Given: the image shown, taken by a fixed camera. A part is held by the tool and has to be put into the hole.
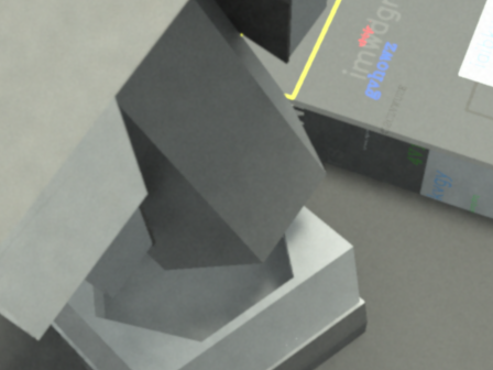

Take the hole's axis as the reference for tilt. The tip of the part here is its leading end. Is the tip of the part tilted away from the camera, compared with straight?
Yes
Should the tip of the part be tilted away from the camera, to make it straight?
No
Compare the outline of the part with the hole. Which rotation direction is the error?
Counterclockwise
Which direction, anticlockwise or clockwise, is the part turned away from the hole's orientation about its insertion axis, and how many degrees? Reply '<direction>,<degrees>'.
anticlockwise,10
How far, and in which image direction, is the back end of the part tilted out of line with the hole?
19° to the left
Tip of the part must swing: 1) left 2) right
1
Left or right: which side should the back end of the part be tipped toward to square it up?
Right
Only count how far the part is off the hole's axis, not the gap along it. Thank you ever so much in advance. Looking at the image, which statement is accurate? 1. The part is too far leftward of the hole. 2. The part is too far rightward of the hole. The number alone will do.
2
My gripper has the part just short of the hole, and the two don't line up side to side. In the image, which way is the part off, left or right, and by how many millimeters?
Right, 8 mm
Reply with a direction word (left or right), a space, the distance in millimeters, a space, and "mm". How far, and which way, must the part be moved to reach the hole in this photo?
left 8 mm
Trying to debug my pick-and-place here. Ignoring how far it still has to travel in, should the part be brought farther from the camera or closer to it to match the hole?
Closer
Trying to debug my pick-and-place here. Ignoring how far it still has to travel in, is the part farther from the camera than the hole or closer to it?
Farther
